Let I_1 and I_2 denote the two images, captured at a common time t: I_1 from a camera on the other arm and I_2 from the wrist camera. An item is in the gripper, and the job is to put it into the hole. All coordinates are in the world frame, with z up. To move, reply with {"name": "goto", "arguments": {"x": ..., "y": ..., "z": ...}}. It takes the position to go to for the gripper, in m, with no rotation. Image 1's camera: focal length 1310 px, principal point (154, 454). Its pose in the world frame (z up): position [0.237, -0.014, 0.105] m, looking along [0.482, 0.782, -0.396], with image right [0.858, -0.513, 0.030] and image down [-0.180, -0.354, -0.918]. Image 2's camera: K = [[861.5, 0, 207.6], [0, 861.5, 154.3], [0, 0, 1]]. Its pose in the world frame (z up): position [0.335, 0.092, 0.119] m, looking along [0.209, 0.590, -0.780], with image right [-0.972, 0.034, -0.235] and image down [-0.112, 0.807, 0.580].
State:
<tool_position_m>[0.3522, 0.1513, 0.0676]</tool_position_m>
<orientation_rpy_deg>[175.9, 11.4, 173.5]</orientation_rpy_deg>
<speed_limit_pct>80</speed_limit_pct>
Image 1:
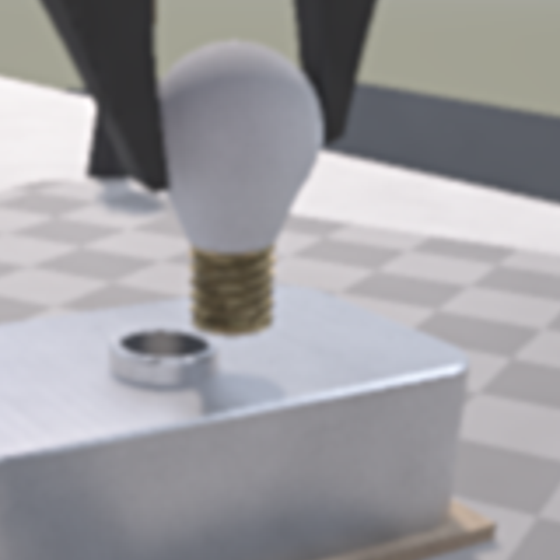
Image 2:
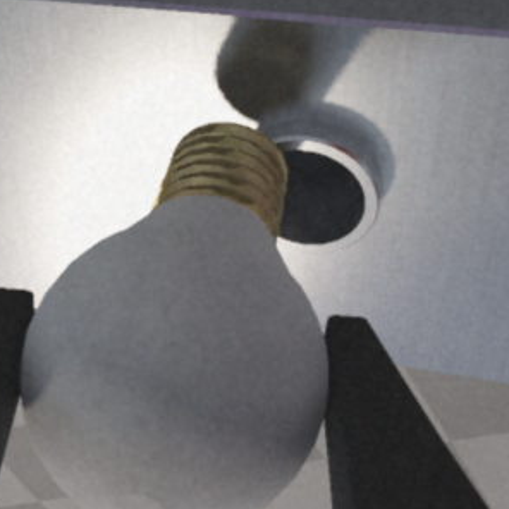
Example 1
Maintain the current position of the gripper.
{"name": "goto", "arguments": {"x": 0.3522, "y": 0.1513, "z": 0.0676}}
